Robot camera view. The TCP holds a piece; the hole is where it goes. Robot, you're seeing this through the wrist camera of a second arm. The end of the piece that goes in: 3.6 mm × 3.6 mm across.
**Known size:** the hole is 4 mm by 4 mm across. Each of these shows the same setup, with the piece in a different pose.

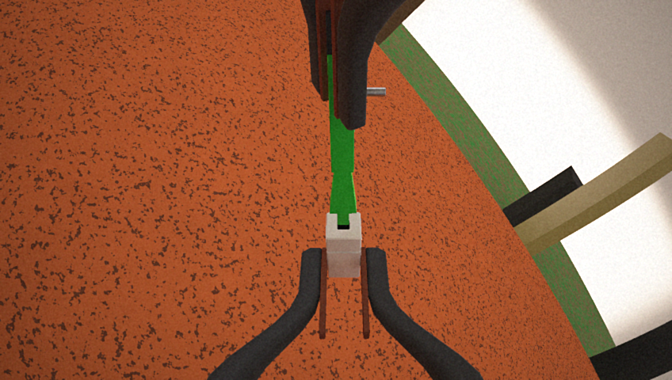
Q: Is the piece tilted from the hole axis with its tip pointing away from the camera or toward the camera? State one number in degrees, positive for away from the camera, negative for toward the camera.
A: -4
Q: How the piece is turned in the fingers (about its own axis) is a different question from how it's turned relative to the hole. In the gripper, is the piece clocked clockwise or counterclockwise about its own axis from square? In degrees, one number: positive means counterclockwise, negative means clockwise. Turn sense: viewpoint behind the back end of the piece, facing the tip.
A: -25
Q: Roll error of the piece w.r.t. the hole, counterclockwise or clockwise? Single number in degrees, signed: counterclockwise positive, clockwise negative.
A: 0
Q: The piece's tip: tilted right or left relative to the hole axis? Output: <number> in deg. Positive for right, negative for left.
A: 0
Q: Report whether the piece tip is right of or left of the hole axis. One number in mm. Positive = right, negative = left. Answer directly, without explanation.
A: -0.1
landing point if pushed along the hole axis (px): (343, 230)

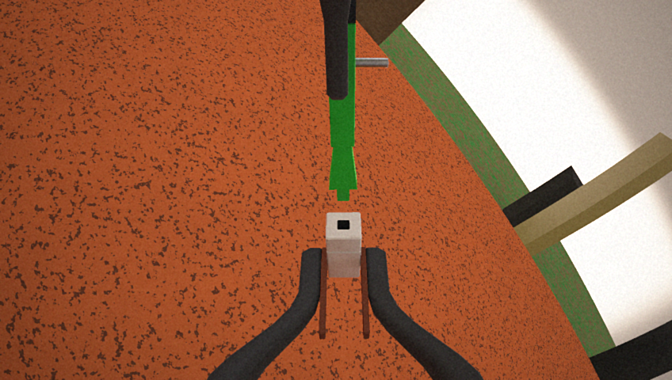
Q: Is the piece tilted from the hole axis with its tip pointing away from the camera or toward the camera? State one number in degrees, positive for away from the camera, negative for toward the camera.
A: 0
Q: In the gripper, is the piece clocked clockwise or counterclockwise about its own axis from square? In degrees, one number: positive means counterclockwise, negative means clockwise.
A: 0
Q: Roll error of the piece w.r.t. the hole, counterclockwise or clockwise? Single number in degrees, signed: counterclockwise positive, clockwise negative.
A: 0
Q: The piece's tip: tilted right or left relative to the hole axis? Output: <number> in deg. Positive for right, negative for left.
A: 0
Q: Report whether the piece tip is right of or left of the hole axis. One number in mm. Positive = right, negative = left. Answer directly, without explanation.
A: 0.0
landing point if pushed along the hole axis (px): (343, 224)
